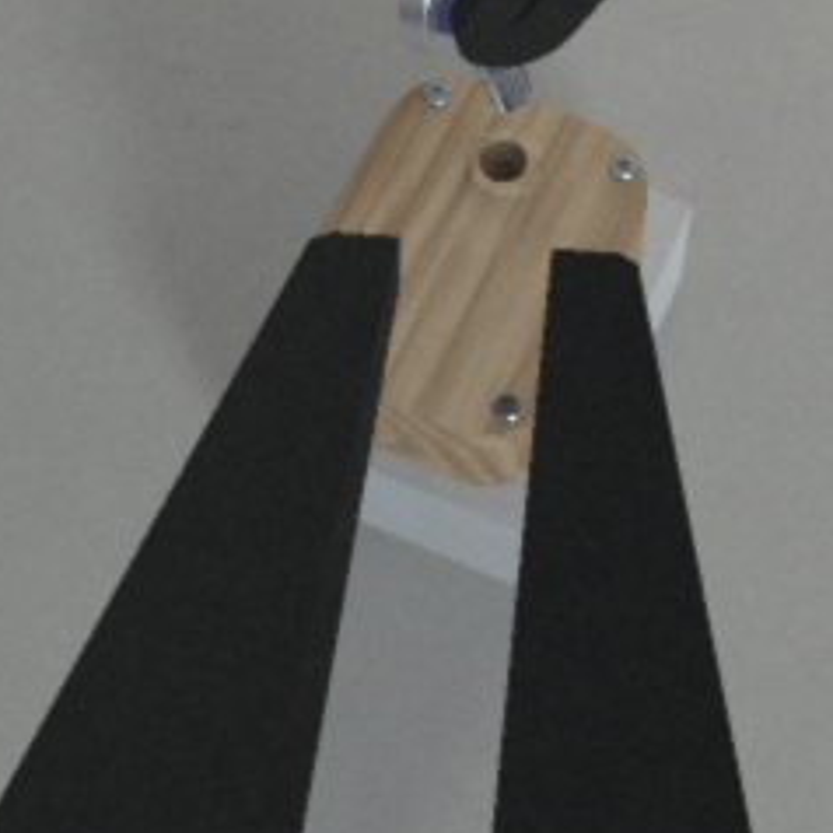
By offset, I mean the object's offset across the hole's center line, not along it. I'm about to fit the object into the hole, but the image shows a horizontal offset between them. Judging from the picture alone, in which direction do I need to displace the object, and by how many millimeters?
Left, 1.1 mm.
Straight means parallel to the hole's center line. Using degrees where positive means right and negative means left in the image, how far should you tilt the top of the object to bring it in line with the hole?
11°
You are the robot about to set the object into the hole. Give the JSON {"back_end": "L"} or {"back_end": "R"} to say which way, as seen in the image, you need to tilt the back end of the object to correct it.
{"back_end": "R"}
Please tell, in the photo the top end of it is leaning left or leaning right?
left
